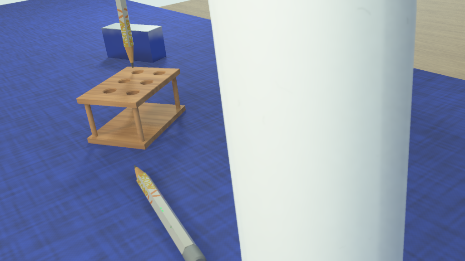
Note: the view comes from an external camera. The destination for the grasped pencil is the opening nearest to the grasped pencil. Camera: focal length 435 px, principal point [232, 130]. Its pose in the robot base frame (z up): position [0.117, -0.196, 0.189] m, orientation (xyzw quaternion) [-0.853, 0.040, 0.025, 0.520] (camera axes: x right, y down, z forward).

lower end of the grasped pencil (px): [132, 67]
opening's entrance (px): [137, 71]
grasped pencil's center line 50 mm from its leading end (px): [123, 18]
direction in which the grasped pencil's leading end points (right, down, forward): [0.08, 0.91, 0.42]
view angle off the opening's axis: 72°
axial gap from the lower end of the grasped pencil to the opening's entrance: 4 mm
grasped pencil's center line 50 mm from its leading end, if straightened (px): [123, 19]
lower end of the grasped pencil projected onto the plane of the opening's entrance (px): [133, 71]

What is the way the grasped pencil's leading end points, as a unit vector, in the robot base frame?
[-0.01, -0.05, -1.00]

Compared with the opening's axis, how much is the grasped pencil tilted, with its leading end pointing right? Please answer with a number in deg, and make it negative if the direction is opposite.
-1

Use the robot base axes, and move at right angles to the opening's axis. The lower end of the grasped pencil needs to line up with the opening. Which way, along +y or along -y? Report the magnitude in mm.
Can't tell exactly from this view: somewhere between 5 mm -y and 8 mm +y. I'd look again from closer, or from another side.

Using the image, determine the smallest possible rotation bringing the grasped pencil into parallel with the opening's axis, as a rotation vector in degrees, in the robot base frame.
[3, 0, 0]

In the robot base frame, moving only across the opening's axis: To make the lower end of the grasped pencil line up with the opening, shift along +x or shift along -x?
+x

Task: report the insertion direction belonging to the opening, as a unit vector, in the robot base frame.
[0.00, 0.00, -1.00]

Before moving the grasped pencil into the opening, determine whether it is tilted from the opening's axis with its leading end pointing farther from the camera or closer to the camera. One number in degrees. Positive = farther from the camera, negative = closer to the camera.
-2

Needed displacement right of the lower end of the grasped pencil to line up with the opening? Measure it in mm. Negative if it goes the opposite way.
4

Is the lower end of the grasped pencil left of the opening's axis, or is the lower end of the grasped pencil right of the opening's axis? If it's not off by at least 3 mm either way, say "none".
left

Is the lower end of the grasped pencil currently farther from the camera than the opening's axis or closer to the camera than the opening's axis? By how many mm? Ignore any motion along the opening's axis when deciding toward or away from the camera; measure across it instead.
Hard to tell from this view: somewhere between 3 mm closer and 11 mm farther. A closer look or another angle would help.
